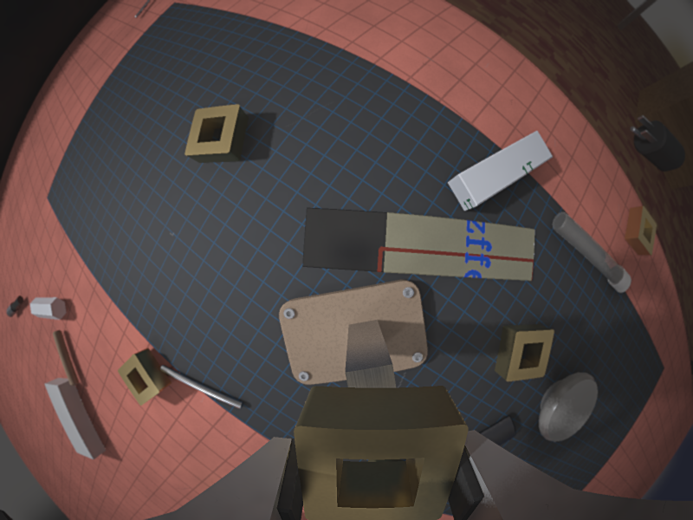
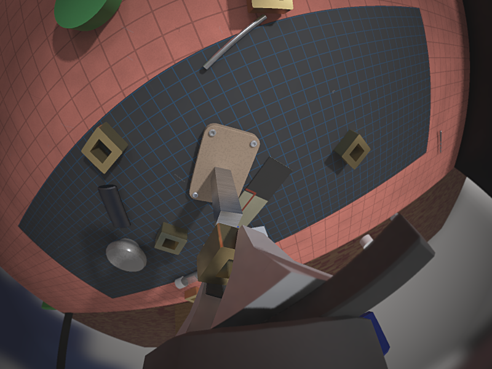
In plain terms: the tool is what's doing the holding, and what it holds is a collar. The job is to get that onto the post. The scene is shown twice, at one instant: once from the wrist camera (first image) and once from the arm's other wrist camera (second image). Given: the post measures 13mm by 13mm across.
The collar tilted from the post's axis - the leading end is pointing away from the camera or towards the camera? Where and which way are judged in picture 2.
away

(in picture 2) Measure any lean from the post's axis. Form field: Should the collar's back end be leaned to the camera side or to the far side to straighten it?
The back end should be leaned 2° to the far side.

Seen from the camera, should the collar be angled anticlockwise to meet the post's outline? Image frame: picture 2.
Yes

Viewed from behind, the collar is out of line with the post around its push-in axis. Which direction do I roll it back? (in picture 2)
Counterclockwise

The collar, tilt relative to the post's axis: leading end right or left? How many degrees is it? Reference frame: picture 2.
left, 1 degree

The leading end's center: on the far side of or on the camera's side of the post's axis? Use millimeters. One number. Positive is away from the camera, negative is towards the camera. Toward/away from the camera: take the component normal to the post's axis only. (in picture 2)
-1.3
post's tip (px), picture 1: [372, 388]
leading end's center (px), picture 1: [376, 439]
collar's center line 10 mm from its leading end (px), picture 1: [377, 471]
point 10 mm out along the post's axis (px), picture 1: [374, 407]
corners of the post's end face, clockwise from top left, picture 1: [344, 372], [392, 364], [398, 403], [353, 411]
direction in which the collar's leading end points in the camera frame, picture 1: [0.07, -0.03, 1.00]
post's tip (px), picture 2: [228, 220]
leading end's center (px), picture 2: [230, 247]
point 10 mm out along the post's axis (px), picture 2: [231, 233]
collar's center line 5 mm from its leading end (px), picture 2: [232, 255]
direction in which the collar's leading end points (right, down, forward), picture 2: [-0.21, -0.51, 0.83]
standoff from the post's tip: 20.3 mm
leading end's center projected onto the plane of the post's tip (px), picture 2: [225, 219]
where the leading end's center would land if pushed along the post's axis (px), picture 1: [371, 394]
